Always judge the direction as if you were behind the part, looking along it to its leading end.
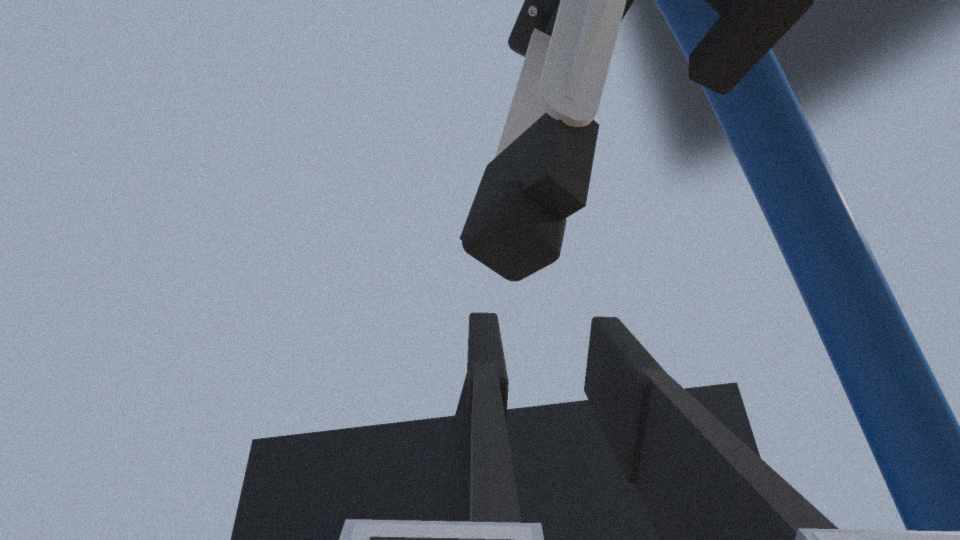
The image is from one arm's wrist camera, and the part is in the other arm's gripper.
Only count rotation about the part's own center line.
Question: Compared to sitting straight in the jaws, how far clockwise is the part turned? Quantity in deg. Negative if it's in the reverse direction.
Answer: -17
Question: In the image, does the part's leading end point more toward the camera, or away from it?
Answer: Toward
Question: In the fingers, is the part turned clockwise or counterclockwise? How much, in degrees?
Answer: Counterclockwise, 17 degrees
